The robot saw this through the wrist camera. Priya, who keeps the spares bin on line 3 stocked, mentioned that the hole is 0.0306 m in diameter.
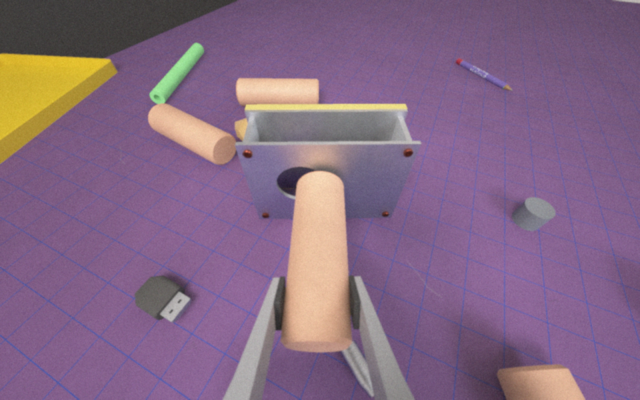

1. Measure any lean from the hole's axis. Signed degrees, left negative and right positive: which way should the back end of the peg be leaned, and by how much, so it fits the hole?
+2°
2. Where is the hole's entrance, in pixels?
x=301, y=184
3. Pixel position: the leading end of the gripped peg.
x=320, y=186
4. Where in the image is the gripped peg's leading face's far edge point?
x=319, y=198
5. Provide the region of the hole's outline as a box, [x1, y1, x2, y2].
[276, 166, 325, 199]
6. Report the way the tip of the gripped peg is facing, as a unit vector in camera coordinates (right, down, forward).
[0.02, -0.78, 0.63]
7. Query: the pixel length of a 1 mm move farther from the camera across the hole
1.1
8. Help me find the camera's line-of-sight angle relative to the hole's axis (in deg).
48 degrees
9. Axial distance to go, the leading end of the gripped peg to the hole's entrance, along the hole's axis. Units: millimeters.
1.8 mm
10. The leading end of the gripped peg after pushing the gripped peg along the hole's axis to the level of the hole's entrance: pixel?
x=320, y=183
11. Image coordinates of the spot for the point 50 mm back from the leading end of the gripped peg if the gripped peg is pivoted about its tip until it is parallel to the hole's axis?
x=322, y=263
